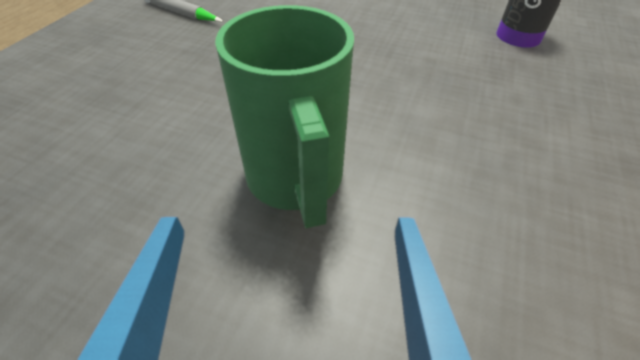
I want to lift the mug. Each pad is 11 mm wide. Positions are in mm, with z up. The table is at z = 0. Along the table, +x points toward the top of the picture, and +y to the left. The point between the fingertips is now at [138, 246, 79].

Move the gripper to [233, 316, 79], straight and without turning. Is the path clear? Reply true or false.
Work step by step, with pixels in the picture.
Path of the gripper's tip: [288, 223] to [168, 74]
Height above the table: 79 mm to 79 mm
After 49 mm, a finger hits the mug at [317, 142].
Answer: false

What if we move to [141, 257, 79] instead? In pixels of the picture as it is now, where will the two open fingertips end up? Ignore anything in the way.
[155, 215] and [366, 216]

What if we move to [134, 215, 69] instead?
[269, 247] and [475, 247]
